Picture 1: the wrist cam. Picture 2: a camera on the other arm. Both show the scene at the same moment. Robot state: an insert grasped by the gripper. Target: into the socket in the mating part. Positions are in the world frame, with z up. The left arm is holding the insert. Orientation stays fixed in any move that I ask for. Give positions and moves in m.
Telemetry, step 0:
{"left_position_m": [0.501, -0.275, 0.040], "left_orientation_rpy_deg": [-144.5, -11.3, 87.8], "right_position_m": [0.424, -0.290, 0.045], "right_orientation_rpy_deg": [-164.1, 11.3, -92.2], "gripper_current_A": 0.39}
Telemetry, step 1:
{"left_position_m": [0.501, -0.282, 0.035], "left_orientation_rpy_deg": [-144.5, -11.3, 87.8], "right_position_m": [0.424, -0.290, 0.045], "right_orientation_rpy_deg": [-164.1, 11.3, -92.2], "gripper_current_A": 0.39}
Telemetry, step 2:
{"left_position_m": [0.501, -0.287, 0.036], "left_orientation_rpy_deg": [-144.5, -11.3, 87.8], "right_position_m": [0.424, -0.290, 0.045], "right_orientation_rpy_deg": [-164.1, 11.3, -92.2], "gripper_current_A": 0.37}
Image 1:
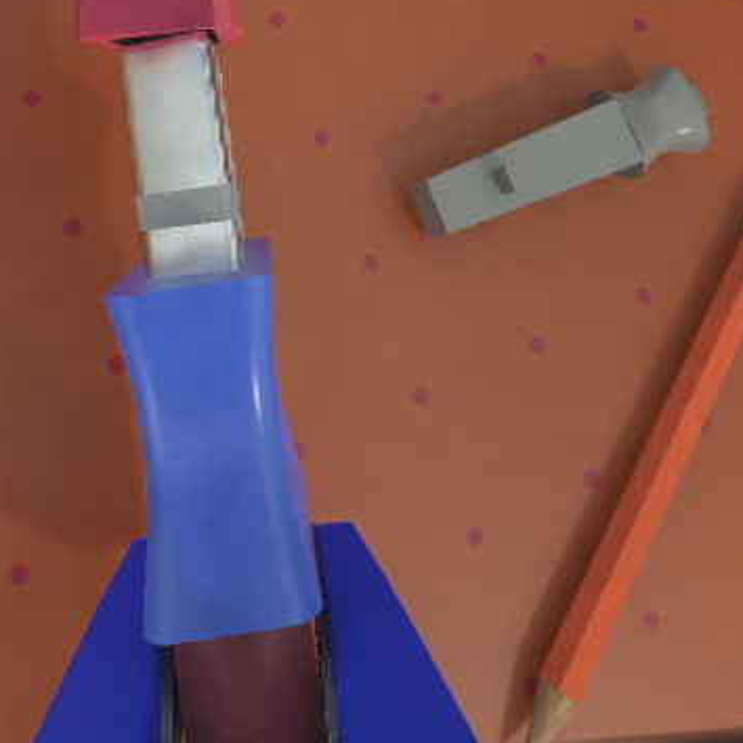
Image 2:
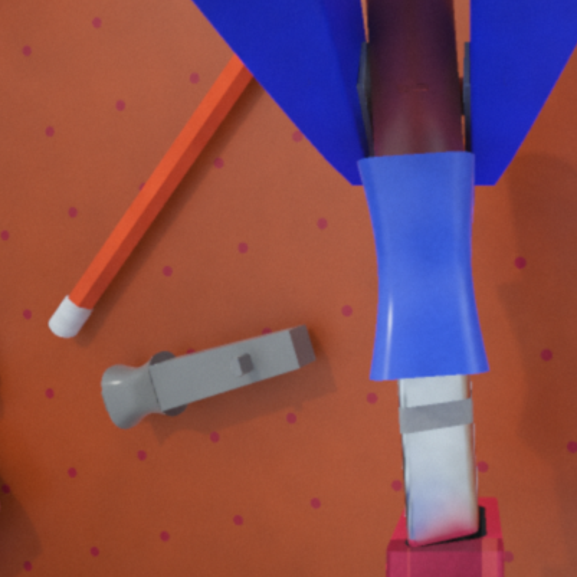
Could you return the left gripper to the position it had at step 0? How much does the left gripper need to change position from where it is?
[0.000, 0.012, 0.004]
